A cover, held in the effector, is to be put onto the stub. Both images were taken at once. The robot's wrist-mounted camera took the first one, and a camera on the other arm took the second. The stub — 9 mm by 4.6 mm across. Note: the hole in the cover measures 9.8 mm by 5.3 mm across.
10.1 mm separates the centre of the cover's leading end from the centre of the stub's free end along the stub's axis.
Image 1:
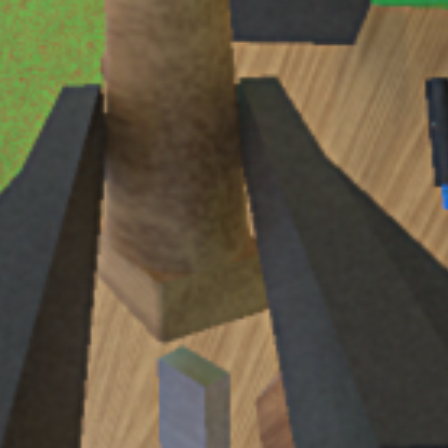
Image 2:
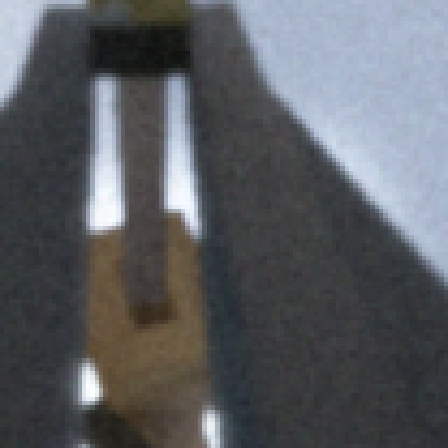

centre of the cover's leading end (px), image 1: (179, 291)
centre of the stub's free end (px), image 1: (193, 365)
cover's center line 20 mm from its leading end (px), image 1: (173, 150)
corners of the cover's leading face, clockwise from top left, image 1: (94, 274), (195, 246), (272, 310), (160, 346)
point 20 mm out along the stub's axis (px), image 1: (192, 228)
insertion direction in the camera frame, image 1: [0.02, 0.95, 0.31]
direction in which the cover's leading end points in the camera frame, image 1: [0.05, 0.94, 0.33]
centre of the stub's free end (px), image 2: (144, 267)
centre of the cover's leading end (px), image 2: (146, 289)
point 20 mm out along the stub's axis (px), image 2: (146, 344)
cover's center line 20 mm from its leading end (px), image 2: (152, 360)
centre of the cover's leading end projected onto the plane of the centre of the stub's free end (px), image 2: (145, 248)
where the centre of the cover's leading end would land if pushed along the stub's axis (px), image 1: (180, 358)
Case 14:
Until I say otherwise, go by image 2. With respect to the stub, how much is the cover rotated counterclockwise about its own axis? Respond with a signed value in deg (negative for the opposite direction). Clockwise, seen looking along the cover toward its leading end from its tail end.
-15
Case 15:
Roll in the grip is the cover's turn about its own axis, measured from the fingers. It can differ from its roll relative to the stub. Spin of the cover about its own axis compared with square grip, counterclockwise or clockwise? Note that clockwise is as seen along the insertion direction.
counterclockwise
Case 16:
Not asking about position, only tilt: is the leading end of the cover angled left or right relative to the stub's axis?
left
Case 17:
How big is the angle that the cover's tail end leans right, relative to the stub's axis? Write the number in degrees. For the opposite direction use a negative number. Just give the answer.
2
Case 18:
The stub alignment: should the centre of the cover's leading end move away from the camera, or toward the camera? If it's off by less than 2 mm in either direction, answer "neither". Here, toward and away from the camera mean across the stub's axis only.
toward
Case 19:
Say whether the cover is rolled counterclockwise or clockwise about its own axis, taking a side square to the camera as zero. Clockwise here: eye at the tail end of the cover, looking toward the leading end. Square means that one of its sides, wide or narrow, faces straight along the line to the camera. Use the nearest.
clockwise
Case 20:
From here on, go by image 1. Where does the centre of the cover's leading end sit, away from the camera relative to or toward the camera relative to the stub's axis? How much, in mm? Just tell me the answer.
away, 1.7 mm
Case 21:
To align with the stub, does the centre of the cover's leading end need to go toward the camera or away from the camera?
toward
